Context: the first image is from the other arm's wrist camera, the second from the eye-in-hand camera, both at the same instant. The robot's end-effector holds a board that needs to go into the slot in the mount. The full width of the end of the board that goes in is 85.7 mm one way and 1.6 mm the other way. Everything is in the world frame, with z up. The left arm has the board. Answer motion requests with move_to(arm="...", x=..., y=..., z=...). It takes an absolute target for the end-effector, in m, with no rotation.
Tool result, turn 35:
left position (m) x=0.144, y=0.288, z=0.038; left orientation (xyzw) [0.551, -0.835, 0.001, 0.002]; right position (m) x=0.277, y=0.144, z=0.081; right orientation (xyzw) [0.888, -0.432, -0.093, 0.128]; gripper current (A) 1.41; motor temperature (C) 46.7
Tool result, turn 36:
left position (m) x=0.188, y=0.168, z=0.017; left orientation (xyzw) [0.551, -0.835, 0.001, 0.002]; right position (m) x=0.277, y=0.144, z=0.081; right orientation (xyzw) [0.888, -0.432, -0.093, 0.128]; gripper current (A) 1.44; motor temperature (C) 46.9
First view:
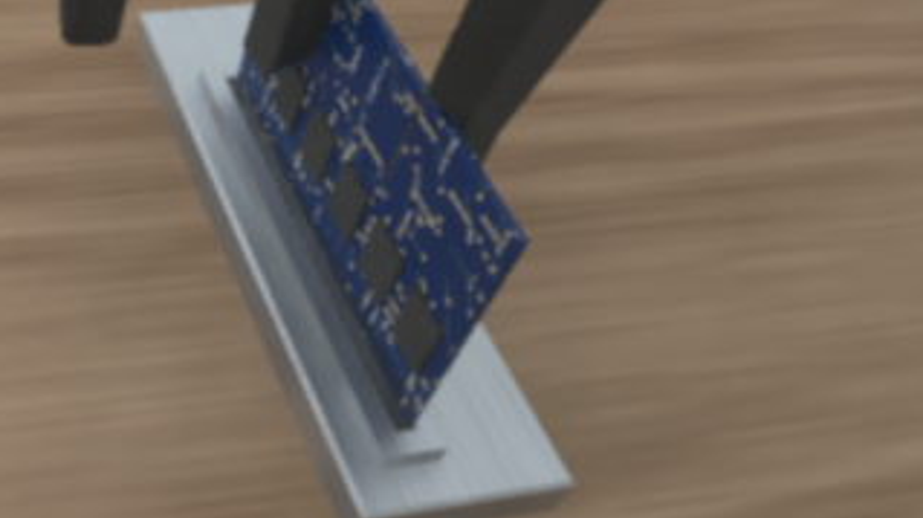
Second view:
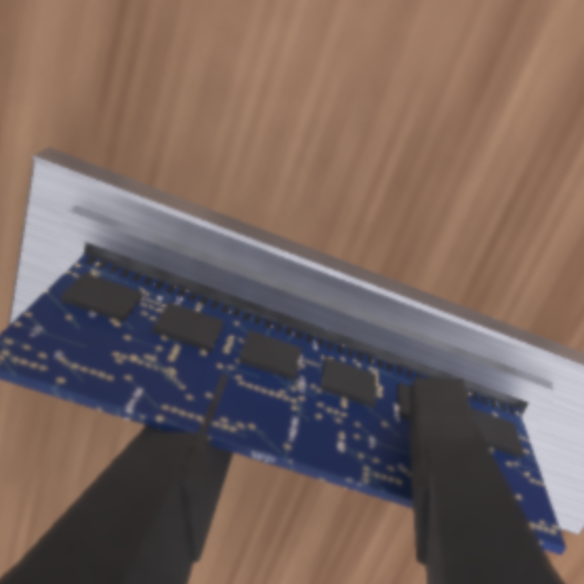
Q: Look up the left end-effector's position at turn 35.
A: x=0.144, y=0.288, z=0.038
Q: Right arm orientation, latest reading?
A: [0.888, -0.432, -0.093, 0.128]
